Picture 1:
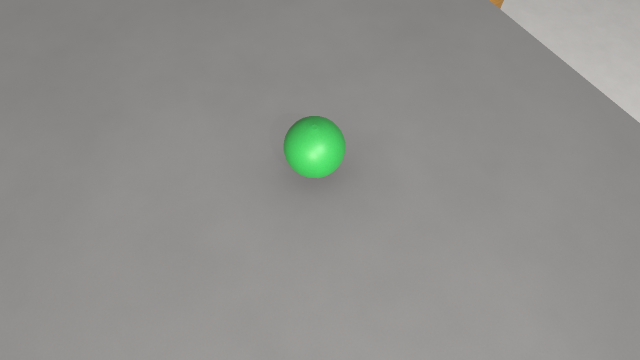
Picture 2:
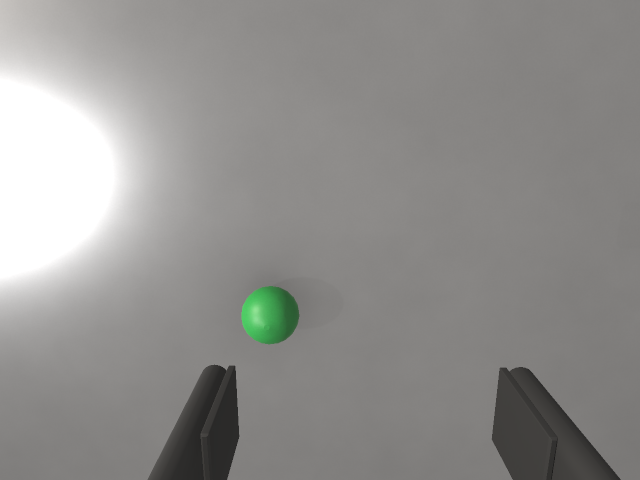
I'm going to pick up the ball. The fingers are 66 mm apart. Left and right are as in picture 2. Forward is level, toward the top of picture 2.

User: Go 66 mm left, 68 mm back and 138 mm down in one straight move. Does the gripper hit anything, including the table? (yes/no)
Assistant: no
